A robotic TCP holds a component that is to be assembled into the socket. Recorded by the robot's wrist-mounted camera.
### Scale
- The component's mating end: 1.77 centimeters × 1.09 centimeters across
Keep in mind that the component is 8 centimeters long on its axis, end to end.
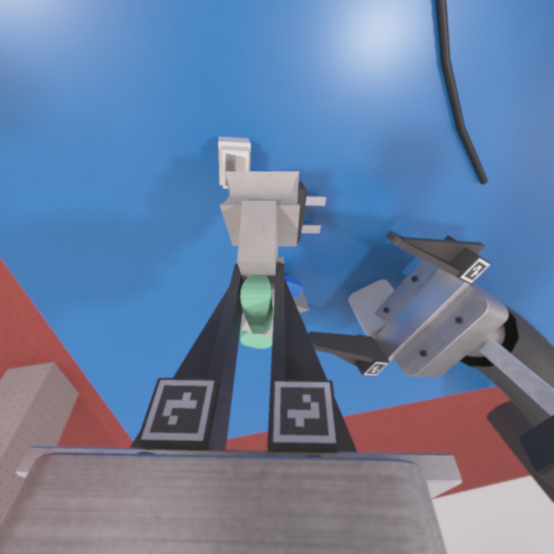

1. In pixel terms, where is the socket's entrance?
(235, 170)
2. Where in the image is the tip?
(264, 179)
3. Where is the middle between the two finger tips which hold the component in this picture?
(260, 268)
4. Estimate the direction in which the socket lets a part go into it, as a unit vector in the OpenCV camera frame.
[-0.17, -0.57, 0.80]
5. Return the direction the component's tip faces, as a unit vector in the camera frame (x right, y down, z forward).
[0.01, -0.91, 0.41]
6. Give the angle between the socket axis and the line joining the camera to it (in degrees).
16°
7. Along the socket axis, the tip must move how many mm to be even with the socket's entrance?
22.0 mm
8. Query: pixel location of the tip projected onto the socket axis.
(237, 182)
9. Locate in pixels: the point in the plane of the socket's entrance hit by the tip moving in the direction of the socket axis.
(259, 167)
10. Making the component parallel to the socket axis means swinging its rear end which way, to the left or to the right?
right
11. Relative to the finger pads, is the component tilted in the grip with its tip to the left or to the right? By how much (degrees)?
0°
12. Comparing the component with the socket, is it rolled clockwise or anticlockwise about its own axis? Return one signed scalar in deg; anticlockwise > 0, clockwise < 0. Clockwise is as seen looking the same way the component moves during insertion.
8
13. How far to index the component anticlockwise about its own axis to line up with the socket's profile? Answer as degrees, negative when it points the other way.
-8
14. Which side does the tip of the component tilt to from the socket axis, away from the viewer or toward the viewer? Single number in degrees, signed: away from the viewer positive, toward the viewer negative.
-28
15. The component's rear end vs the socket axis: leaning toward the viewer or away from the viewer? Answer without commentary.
away
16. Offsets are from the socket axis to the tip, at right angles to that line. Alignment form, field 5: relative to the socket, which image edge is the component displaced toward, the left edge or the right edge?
Right edge
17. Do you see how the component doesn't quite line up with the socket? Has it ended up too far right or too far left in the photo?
It's ended up too far right.
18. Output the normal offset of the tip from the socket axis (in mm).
14.2 mm
